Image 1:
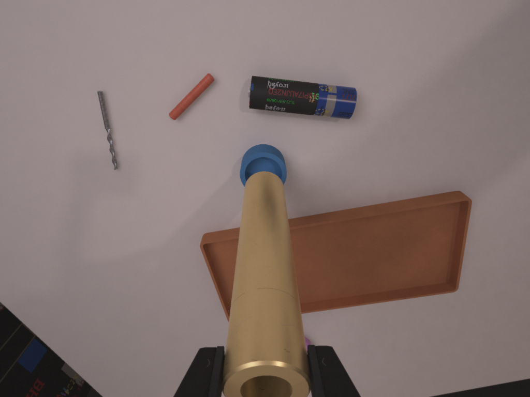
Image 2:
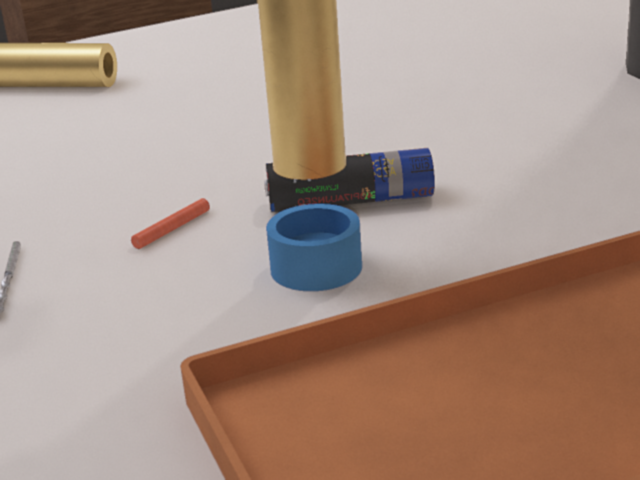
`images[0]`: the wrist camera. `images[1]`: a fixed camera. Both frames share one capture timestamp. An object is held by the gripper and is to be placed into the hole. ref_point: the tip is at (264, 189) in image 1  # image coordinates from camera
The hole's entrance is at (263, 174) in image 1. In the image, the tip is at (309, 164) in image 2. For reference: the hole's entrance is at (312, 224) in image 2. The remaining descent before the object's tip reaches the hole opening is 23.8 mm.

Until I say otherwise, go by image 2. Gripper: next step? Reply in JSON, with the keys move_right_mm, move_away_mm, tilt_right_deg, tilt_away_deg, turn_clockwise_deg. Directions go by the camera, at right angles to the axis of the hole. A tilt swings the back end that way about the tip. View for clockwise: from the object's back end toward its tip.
{"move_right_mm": -0.5, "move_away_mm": 0.0, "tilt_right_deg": 0, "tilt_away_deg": 0, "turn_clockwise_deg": 0}
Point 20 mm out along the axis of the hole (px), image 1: (263, 186)
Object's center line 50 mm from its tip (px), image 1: (264, 232)
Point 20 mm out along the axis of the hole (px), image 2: (309, 174)
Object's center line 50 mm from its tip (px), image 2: (299, 27)
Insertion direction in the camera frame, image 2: [0.07, 0.89, 0.45]
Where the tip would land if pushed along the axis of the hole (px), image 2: (314, 224)
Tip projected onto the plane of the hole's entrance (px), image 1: (264, 174)
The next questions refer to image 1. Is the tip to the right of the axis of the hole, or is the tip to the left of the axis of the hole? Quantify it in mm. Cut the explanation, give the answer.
0 mm
